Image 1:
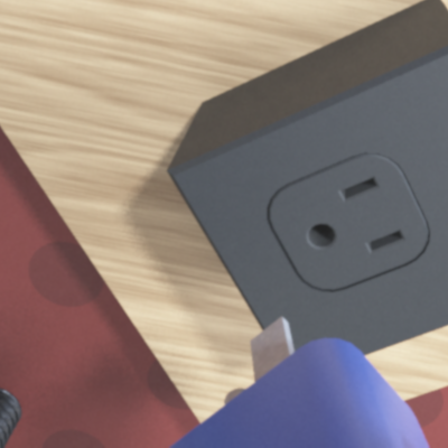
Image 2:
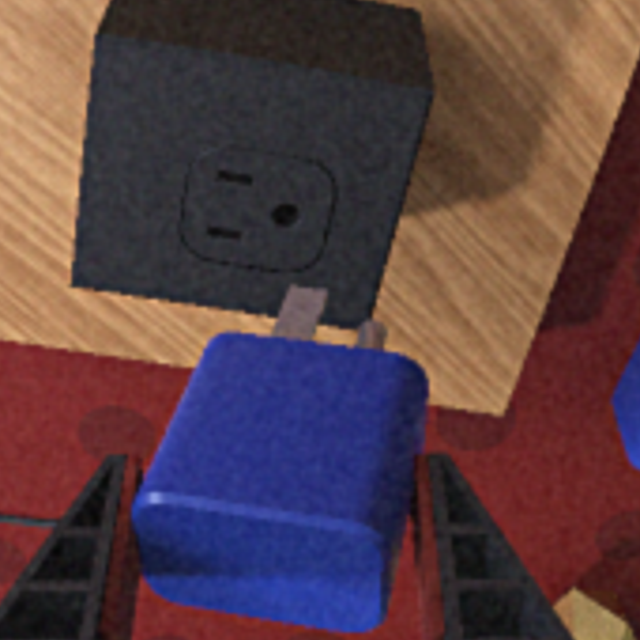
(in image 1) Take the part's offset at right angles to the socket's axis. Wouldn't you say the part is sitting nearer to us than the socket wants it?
No
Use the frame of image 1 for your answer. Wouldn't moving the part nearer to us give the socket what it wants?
Yes
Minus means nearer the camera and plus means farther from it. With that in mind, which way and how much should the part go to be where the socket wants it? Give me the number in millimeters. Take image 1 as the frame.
-8.8 mm
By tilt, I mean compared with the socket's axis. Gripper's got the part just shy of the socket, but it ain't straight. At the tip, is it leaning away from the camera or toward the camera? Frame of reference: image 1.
Away
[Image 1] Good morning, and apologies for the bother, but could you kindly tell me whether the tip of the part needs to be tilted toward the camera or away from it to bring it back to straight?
Toward
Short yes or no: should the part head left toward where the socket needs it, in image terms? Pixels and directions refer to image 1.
No
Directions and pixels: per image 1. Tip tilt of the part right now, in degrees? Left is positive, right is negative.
+9°
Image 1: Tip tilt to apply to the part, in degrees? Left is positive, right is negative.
-9°
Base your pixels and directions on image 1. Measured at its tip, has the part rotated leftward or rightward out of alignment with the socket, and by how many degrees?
Leftward, 9°
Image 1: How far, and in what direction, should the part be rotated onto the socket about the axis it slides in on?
11 degrees clockwise
